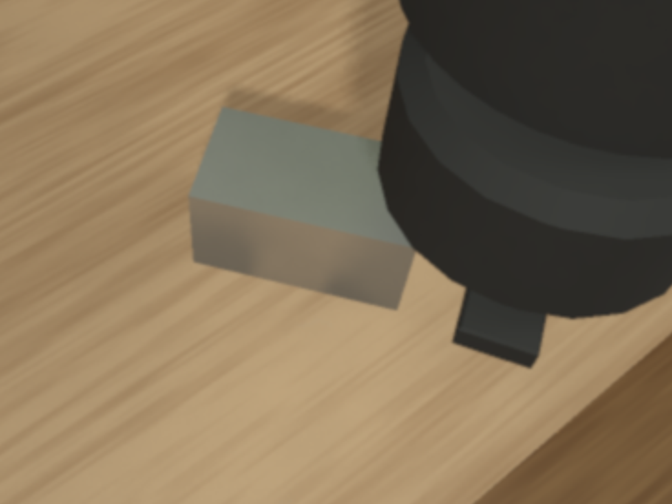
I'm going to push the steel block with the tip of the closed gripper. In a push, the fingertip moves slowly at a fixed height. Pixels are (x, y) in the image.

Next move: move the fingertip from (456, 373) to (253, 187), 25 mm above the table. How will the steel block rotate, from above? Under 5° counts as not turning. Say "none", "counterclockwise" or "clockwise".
clockwise
